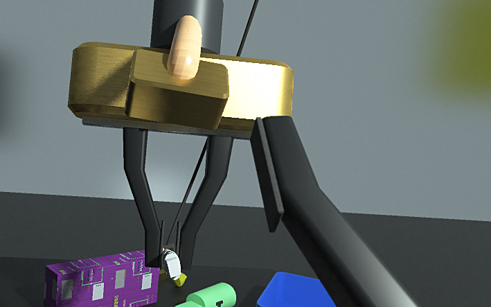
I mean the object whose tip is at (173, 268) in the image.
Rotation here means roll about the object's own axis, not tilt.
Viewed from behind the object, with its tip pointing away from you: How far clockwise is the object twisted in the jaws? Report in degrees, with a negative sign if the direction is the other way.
18
